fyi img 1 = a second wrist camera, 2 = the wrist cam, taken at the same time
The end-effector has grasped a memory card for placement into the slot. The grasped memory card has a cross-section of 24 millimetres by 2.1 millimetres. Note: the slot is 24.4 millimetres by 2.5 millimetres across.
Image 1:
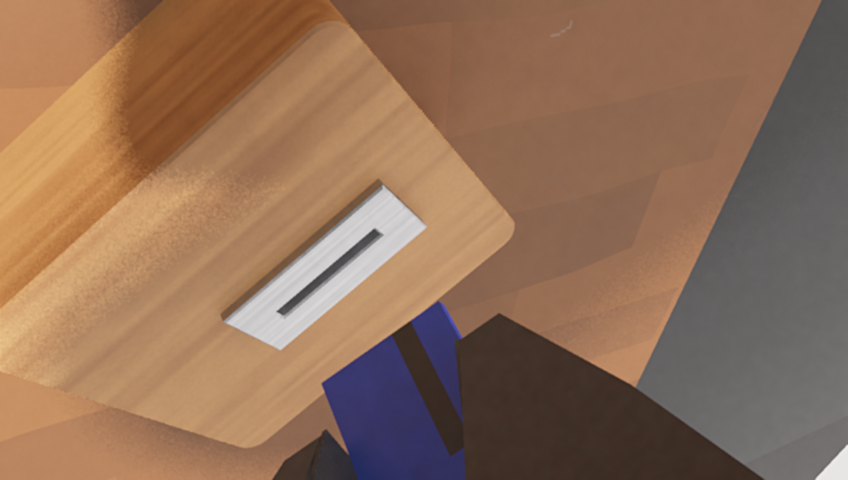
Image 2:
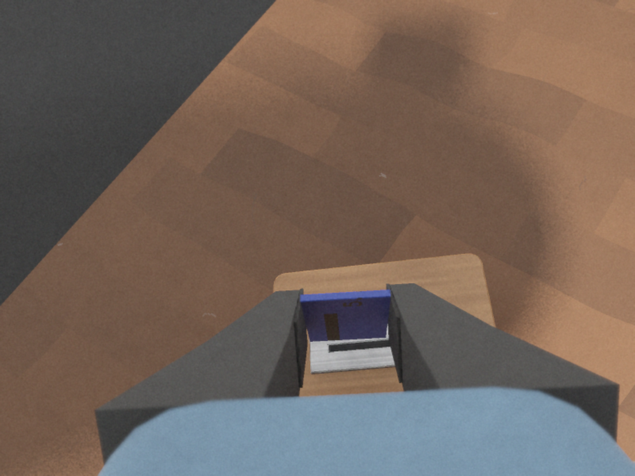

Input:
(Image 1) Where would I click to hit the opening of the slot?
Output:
(328, 274)

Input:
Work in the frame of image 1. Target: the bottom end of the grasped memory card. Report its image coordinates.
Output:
(381, 343)

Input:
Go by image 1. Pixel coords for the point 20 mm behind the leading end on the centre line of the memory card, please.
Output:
(432, 451)

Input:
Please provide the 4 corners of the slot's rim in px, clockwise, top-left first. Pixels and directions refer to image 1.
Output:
(276, 313), (374, 229), (381, 235), (284, 317)

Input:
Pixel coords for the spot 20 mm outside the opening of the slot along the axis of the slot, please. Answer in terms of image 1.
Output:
(371, 353)

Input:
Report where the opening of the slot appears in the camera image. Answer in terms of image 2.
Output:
(362, 345)

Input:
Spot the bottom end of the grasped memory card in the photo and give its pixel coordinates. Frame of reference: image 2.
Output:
(347, 336)

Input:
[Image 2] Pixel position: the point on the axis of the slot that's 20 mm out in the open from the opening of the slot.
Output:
(358, 328)

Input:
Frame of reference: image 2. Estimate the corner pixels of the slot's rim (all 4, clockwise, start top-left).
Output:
(328, 345), (396, 338), (397, 345), (328, 351)

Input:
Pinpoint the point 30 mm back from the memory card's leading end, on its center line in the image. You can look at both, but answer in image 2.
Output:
(345, 298)

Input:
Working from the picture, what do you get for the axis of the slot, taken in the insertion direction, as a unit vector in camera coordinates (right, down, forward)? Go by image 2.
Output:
[0.15, 0.44, 0.89]

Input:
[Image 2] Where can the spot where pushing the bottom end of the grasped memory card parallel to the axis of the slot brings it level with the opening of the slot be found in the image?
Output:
(353, 354)

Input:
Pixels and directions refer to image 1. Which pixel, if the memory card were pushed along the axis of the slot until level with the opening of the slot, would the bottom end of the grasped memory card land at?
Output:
(333, 256)

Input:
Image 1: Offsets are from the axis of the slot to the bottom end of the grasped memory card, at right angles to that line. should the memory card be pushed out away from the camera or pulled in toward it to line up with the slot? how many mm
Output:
pushed out away from the camera, 4 mm

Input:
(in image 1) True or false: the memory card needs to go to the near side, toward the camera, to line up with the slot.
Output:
False

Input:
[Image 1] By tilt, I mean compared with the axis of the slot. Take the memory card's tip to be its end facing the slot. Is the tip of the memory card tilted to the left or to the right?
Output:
The tip is tilted to the right.

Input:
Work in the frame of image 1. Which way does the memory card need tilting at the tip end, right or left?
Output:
Left

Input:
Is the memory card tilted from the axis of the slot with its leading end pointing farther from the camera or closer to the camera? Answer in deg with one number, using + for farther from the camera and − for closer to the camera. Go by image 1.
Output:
-5

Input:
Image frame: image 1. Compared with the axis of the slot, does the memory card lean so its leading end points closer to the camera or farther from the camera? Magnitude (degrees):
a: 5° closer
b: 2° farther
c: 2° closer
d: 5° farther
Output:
a

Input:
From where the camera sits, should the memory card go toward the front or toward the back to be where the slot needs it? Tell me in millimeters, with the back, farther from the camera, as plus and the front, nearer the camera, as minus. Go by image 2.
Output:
+2 mm

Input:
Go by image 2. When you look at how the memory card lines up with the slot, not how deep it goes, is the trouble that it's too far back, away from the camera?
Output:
No
